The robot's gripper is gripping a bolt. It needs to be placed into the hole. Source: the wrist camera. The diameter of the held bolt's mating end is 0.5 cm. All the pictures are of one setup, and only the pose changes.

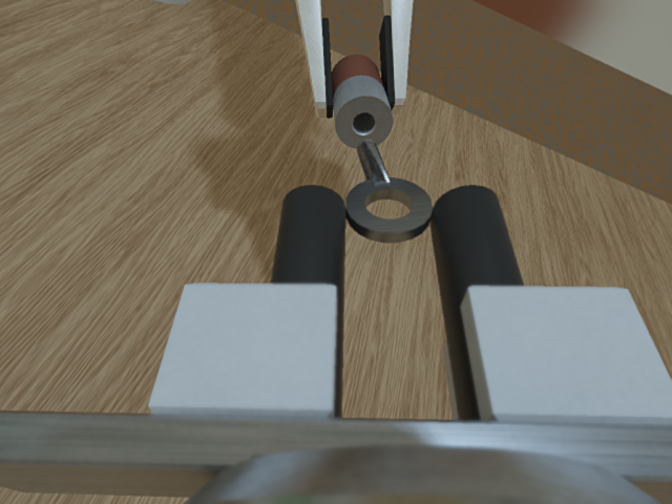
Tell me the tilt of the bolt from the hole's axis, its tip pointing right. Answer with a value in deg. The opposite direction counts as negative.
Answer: -5
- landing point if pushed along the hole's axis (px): x=360, y=115
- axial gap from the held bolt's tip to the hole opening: 16.2 mm

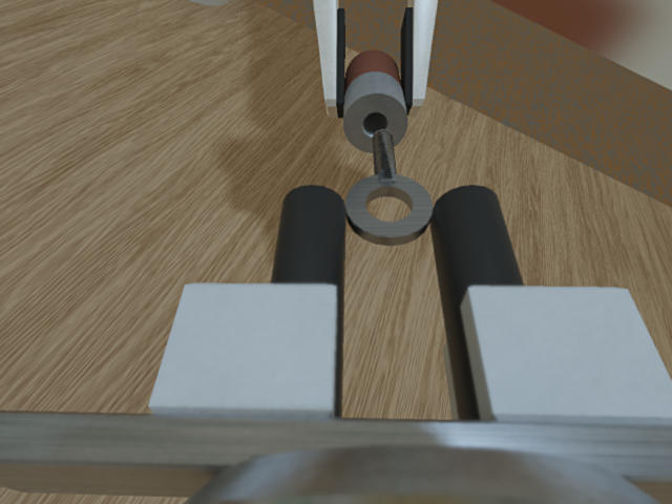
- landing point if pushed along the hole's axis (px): x=381, y=125
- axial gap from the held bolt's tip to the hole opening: 5.7 mm

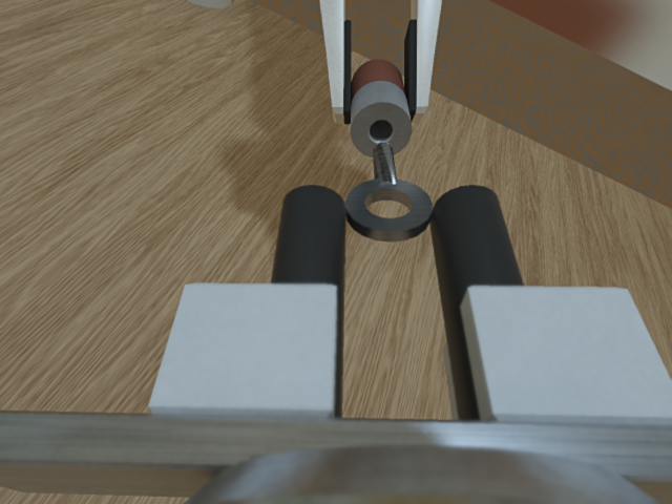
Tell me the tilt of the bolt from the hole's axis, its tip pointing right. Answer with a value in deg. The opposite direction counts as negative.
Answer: 0
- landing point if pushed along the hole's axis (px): x=381, y=131
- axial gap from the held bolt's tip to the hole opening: 9.1 mm

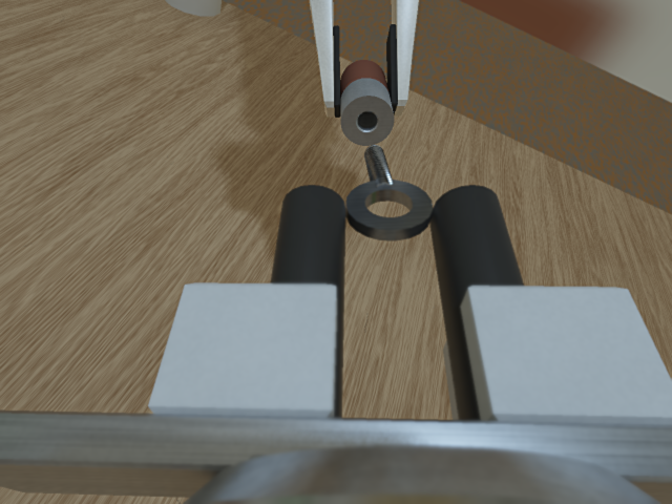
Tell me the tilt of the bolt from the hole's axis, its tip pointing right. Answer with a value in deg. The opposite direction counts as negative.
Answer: -4
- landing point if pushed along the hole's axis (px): x=368, y=107
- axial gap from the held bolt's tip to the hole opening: 26.0 mm

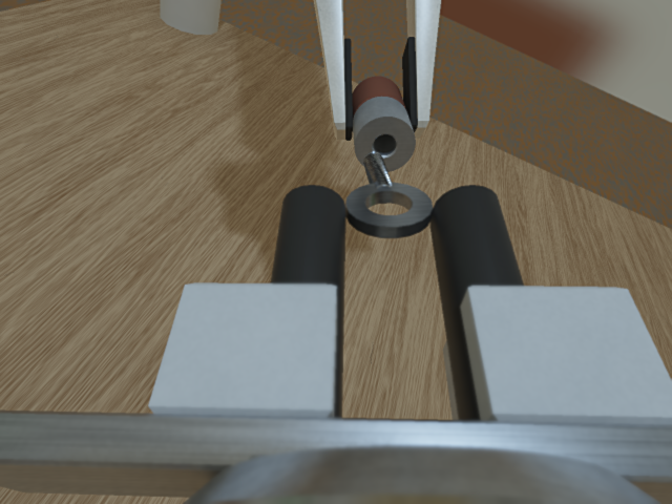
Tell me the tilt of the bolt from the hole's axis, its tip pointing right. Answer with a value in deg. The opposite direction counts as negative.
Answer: -4
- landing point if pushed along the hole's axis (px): x=371, y=147
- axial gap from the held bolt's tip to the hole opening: 6.9 mm

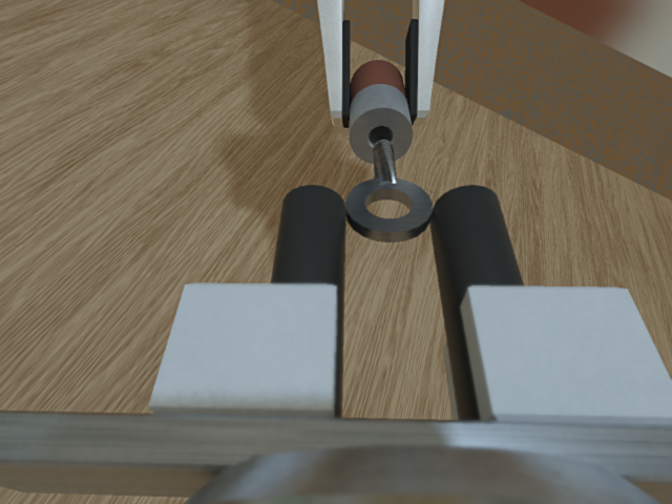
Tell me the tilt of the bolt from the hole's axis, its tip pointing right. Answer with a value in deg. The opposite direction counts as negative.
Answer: 0
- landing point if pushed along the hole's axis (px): x=382, y=138
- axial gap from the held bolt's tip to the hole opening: 4.6 mm
